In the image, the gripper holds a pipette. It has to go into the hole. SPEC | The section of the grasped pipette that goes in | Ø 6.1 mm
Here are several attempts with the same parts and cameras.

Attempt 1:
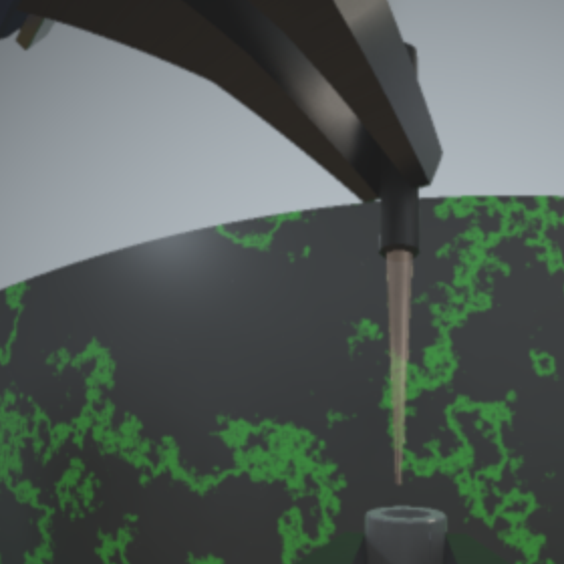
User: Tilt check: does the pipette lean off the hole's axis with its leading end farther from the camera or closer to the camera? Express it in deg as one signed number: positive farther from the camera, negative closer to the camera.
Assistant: -3
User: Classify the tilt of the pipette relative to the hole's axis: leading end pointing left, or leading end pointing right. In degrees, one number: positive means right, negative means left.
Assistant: +1
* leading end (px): [398, 484]
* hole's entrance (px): [406, 513]
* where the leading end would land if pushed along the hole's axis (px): [397, 515]

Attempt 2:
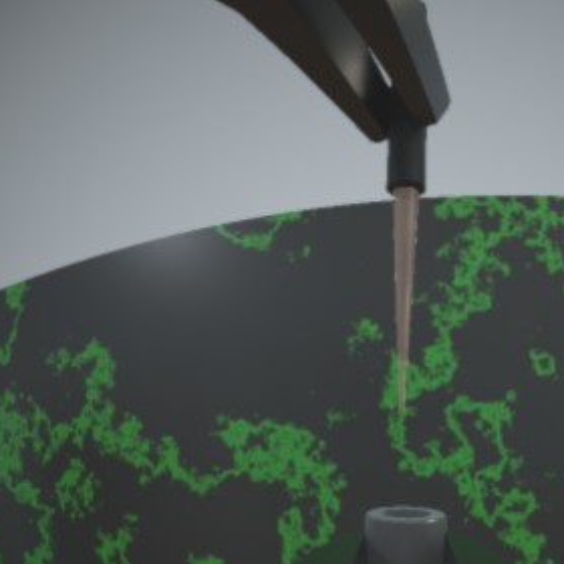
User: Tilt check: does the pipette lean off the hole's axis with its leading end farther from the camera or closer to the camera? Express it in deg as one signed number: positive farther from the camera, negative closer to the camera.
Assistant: 0
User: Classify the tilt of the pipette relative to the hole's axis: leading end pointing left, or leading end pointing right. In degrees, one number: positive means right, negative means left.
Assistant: 0
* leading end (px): [401, 412]
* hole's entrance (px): [406, 513]
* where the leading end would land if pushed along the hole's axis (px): [399, 514]

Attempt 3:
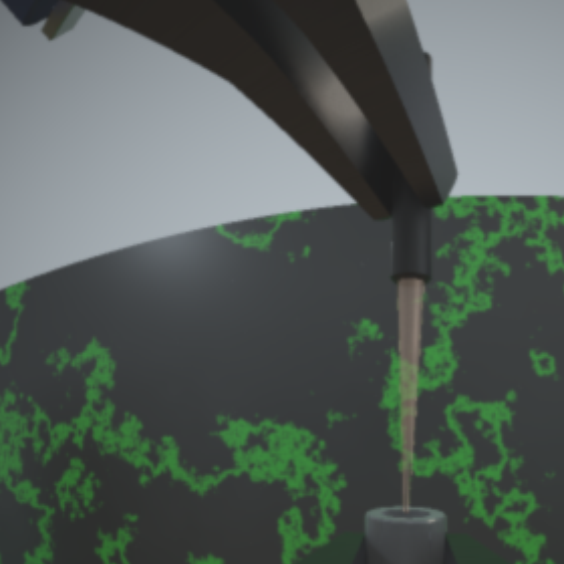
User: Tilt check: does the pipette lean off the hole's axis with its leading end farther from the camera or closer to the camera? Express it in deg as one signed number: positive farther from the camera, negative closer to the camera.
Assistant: 0
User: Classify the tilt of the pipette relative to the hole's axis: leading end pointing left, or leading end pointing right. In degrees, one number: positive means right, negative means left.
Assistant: 0
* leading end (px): [406, 512]
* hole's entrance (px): [406, 513]
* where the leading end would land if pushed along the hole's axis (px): [406, 513]

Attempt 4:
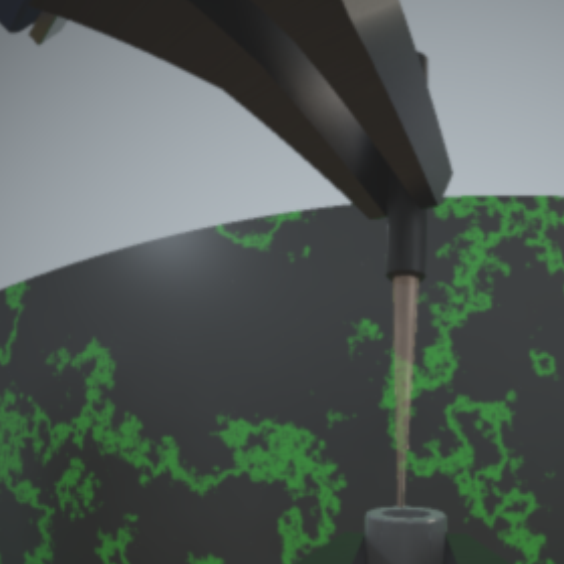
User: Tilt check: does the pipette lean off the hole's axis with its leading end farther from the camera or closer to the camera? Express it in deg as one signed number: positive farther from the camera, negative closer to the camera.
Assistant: 0
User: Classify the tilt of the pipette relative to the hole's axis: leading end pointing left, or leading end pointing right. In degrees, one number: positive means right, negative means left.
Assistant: 0
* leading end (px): [400, 507]
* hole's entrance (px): [406, 513]
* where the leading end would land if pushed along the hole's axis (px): [400, 512]

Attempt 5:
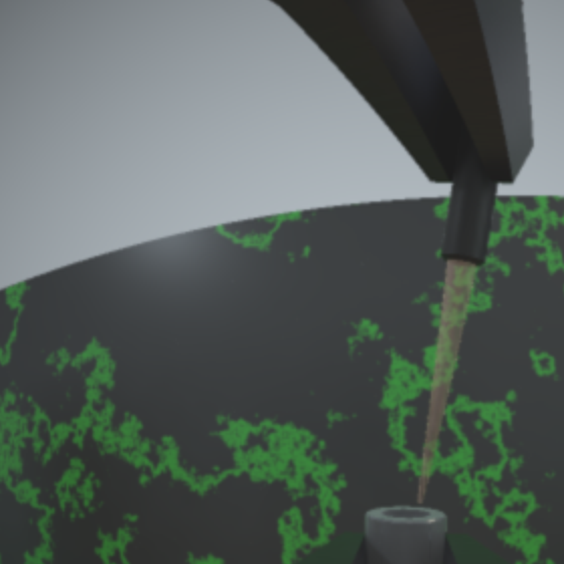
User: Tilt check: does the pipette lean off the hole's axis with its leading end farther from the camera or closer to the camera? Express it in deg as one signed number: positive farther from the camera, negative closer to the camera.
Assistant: +12
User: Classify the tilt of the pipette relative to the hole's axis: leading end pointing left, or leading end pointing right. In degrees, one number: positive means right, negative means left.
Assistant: -8
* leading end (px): [419, 502]
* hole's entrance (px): [406, 513]
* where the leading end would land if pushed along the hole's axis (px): [419, 514]

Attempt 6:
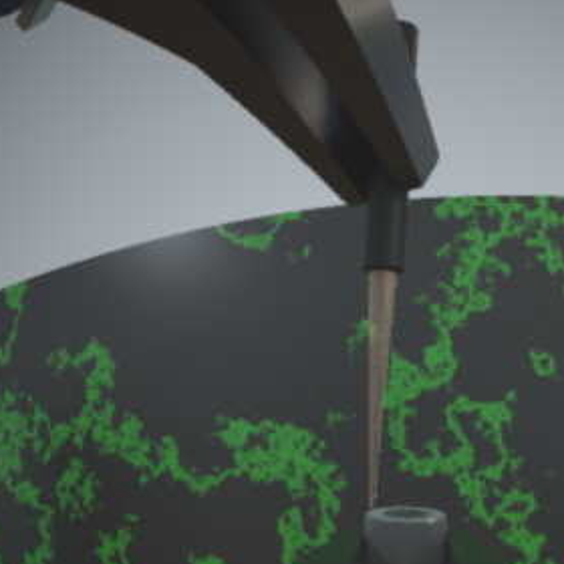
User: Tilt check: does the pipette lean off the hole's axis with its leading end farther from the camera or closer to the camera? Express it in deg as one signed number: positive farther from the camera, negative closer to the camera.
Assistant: +6
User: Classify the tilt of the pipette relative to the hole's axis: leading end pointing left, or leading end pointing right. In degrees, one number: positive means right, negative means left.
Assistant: -2
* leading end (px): [371, 507]
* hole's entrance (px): [406, 513]
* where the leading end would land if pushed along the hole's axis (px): [371, 511]

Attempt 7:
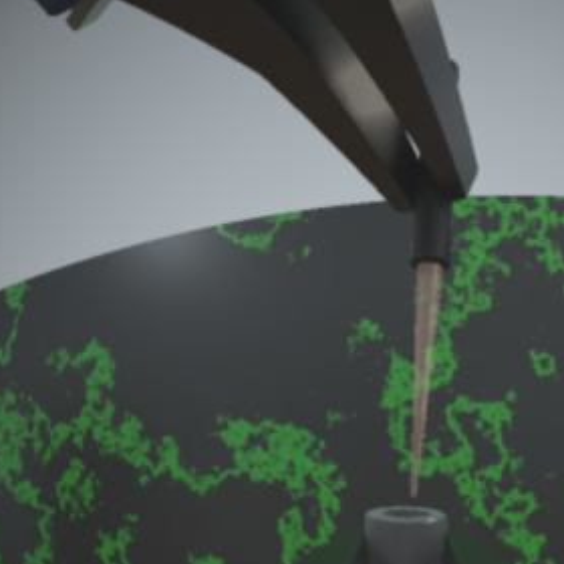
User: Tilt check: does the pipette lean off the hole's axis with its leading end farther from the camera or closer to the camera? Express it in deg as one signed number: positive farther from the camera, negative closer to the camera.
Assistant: -5
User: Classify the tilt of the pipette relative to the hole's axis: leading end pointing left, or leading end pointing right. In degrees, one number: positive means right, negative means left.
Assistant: -3
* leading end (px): [413, 496]
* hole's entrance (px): [406, 513]
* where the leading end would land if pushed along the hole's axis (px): [412, 516]

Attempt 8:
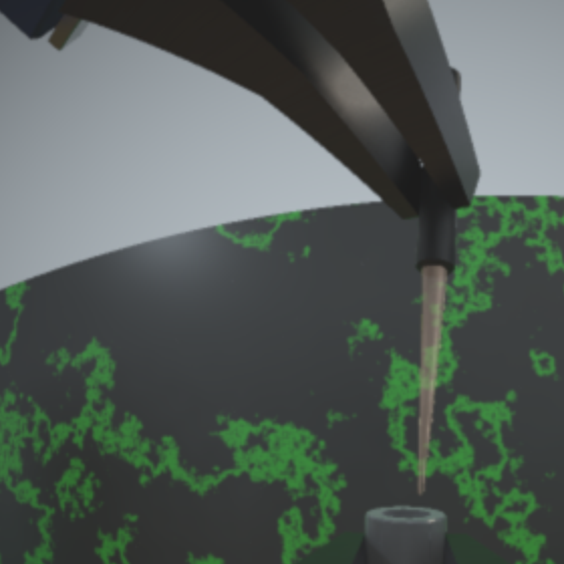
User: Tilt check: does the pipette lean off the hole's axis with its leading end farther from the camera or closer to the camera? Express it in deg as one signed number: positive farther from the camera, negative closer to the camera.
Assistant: -6
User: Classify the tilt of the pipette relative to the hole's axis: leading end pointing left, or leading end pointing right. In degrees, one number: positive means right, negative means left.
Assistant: -3
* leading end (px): [420, 494]
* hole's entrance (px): [406, 513]
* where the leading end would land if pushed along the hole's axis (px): [419, 515]
